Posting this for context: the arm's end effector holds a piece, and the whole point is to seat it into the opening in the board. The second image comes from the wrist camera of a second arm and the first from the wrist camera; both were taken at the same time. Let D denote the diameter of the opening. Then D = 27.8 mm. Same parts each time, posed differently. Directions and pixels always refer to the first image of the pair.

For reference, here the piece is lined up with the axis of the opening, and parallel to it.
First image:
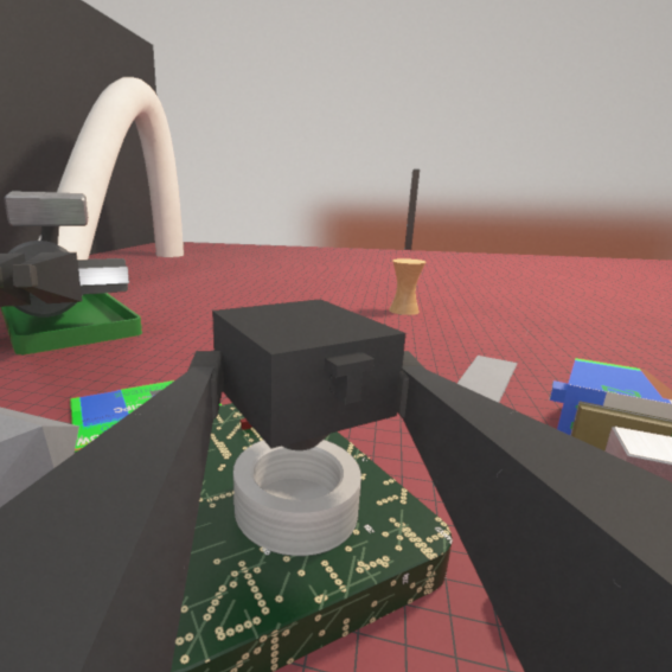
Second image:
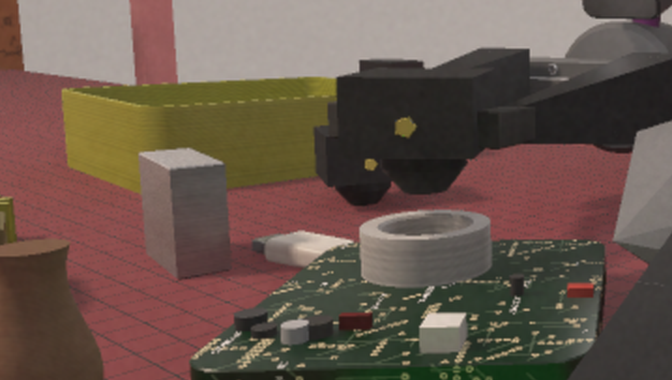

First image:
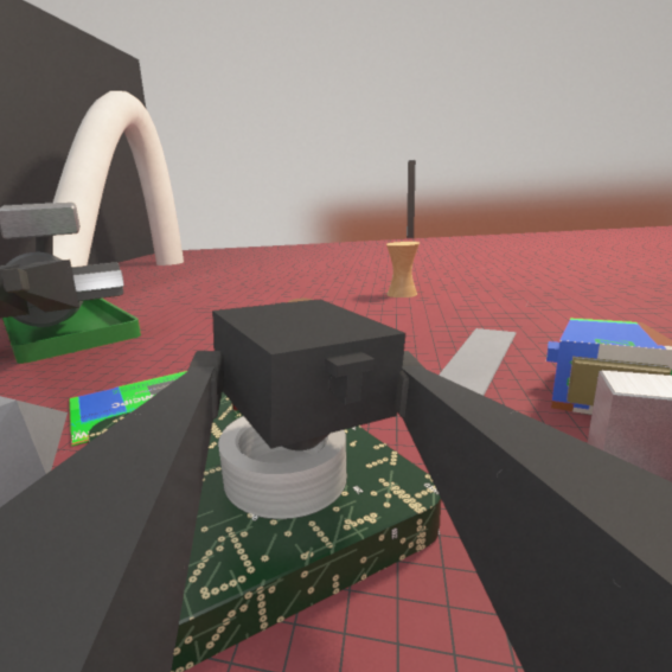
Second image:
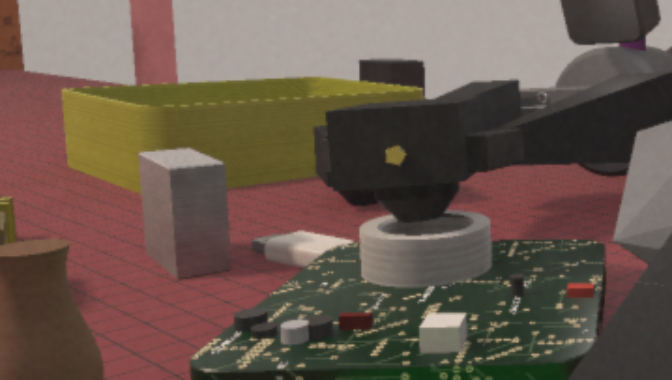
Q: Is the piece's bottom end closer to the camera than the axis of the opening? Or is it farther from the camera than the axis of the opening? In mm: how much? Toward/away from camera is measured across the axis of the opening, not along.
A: Closer, 3.3 mm
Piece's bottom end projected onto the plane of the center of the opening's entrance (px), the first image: (297, 440)
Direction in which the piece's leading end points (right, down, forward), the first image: [-0.01, 0.95, 0.31]

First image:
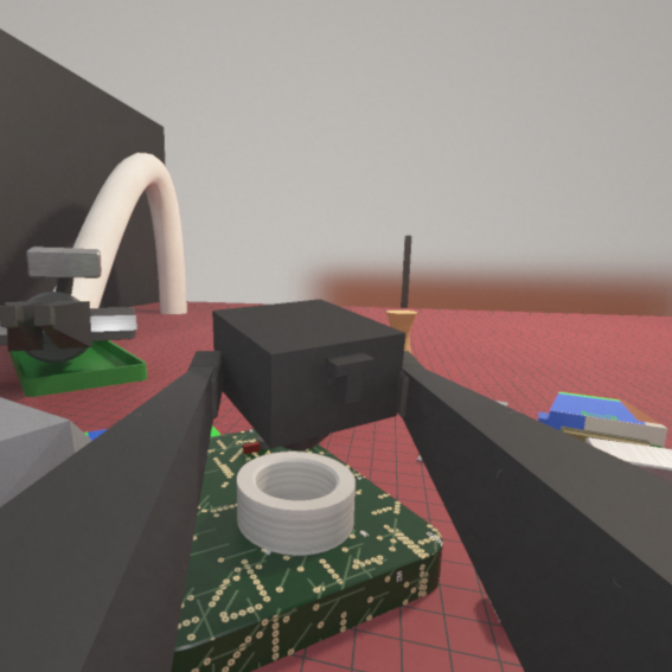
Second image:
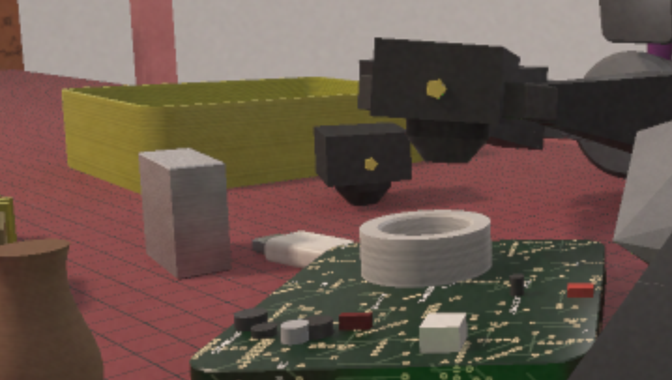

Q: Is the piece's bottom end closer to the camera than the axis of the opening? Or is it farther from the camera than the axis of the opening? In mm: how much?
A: Closer, 10.7 mm
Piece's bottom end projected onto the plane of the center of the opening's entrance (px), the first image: (296, 493)
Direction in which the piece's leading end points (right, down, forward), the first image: [-0.01, 0.95, 0.31]

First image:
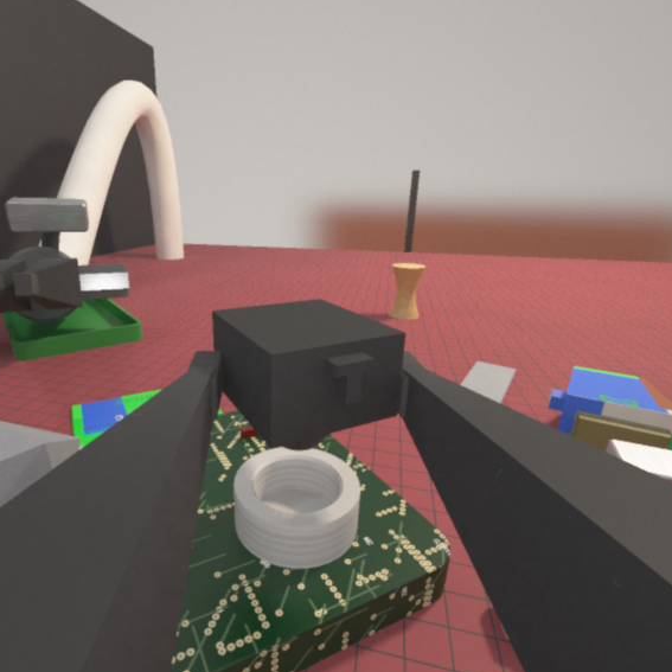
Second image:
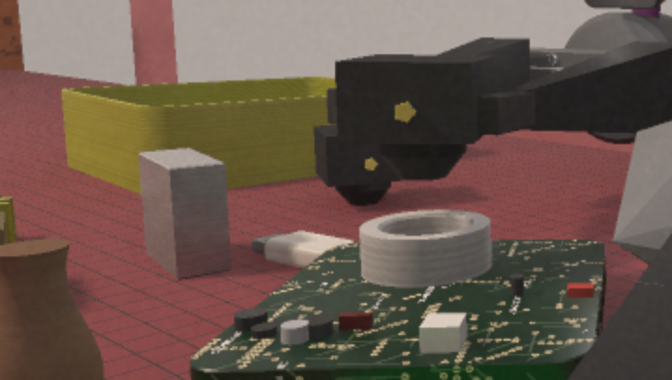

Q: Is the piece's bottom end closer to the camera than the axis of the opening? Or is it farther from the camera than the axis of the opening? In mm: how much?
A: Farther, 0.2 mm
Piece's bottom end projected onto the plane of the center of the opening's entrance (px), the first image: (296, 480)
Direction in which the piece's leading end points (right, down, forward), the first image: [-0.01, 0.95, 0.31]

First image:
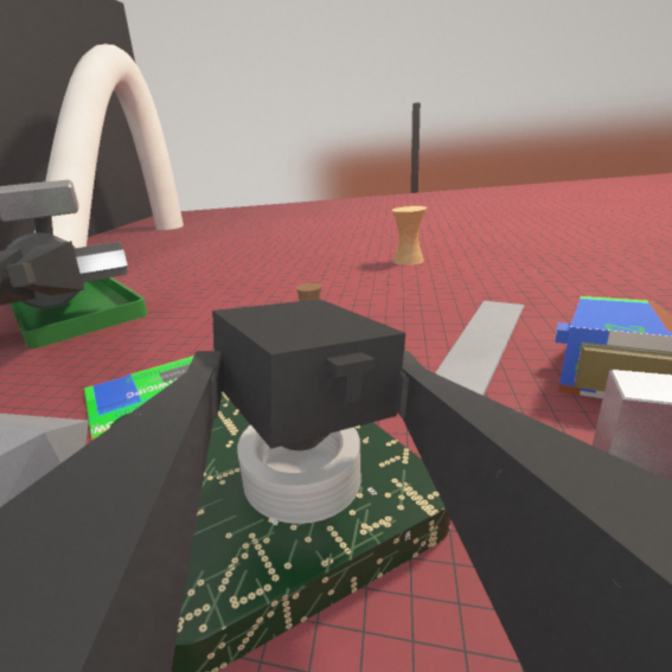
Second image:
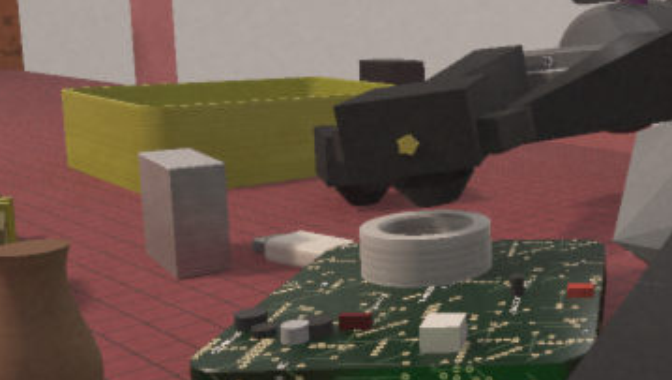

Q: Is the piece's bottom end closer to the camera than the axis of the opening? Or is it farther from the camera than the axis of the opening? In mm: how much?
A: Closer, 6.3 mm
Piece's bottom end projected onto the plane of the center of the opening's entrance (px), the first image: (299, 454)
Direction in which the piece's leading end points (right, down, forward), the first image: [-0.01, 0.95, 0.31]

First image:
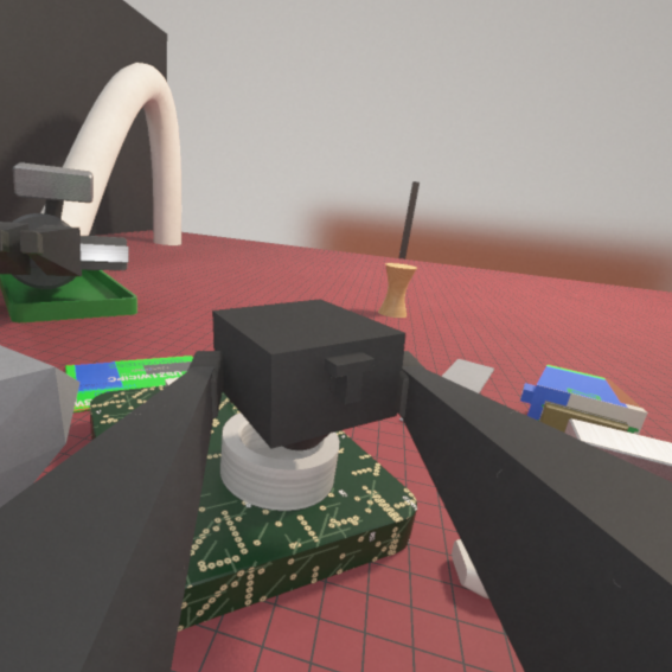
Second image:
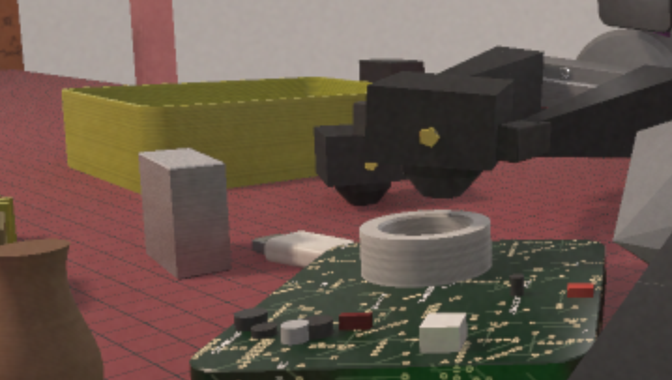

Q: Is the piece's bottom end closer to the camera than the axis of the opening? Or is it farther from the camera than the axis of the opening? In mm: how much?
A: Closer, 13.0 mm
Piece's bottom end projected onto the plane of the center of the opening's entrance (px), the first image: (295, 458)
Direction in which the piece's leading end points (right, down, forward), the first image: [-0.01, 0.95, 0.31]
